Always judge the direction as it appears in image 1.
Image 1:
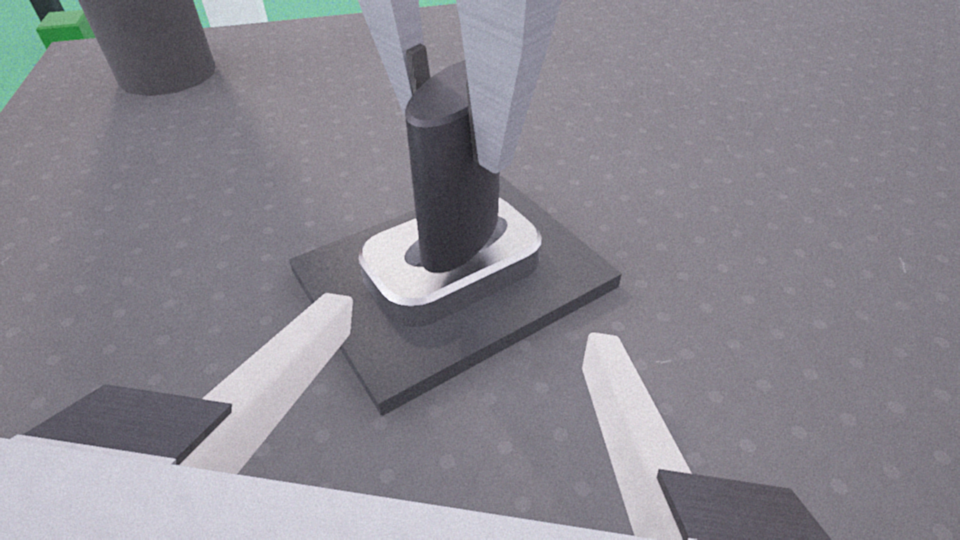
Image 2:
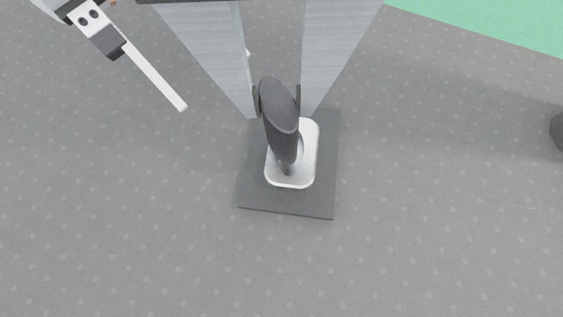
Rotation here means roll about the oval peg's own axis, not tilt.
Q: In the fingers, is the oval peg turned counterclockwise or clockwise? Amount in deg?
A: Counterclockwise, 22 degrees
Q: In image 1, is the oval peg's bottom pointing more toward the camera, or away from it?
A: Away
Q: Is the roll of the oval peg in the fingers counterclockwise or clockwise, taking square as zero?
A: Counterclockwise
